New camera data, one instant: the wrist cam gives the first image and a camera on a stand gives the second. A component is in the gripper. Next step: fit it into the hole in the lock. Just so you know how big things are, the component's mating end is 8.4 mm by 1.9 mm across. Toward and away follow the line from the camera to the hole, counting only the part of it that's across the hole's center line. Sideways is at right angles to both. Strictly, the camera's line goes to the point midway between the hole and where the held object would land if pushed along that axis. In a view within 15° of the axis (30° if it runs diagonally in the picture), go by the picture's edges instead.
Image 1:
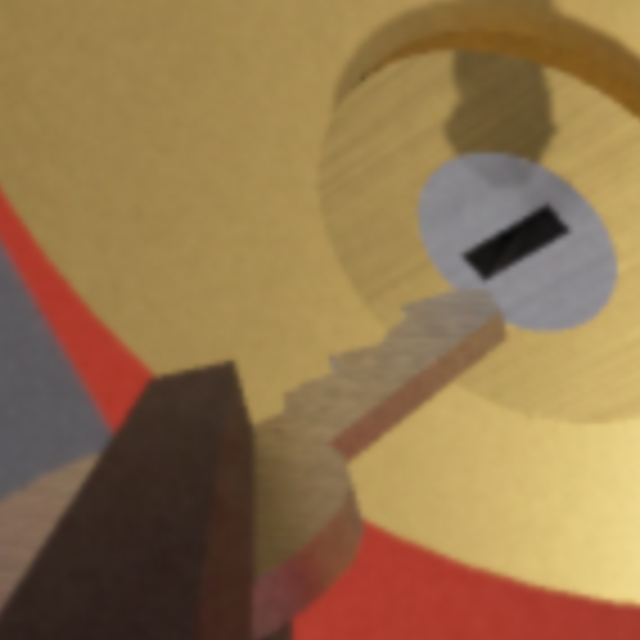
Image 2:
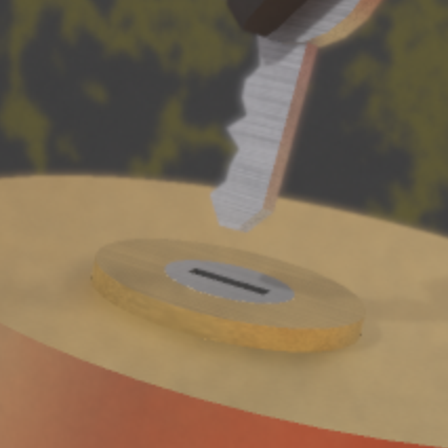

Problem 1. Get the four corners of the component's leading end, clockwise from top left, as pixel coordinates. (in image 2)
(219, 225), (230, 227), (247, 232), (235, 229)
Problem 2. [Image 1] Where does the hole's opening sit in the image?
(515, 243)
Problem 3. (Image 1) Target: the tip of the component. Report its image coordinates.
(476, 302)
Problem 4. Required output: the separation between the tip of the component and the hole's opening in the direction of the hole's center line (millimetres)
6 mm
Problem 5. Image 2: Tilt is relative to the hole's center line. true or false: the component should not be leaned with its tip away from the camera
false
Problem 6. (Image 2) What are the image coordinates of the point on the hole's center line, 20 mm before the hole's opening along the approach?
(263, 107)
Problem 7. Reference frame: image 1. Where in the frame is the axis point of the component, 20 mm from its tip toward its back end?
(289, 442)
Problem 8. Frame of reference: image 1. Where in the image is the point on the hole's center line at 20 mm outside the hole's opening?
(387, 433)
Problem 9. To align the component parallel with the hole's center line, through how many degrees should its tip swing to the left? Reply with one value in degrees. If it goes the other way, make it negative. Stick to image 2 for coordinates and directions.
-4
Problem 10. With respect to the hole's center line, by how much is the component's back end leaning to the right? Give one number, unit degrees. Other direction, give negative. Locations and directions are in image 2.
4
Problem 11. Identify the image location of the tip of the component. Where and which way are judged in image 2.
(233, 228)
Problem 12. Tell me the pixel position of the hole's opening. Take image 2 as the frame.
(229, 281)
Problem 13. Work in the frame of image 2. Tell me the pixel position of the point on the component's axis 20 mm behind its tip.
(280, 54)
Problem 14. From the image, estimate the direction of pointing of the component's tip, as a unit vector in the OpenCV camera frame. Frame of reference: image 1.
[0.64, -0.26, 0.73]
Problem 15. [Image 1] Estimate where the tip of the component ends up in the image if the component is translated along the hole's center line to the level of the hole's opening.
(512, 249)
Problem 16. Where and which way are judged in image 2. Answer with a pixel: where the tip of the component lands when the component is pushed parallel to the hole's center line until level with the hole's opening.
(223, 280)
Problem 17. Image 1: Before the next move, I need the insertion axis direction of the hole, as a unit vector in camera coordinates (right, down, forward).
[0.49, -0.44, 0.75]
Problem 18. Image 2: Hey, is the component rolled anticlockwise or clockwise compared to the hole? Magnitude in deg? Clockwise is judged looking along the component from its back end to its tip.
Clockwise, 25°
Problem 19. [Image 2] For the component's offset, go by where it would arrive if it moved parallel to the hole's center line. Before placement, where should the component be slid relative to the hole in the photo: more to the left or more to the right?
It should be slid more to the right.
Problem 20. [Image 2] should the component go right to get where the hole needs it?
yes
